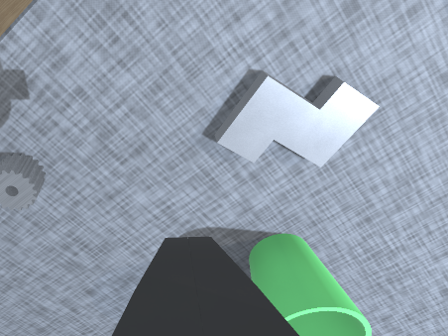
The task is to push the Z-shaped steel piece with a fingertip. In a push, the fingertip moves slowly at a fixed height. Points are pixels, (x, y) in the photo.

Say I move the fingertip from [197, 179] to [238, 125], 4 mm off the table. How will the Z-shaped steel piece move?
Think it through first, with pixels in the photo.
In the photo, it goes mostly up.
The center of mass is at [293, 121].
The push's line passes left of the center of mass.
Pushing up, left of the center of mass, turns it clockwise.
Answer: It slides, and turns clockwise by about 15° (seen from above).
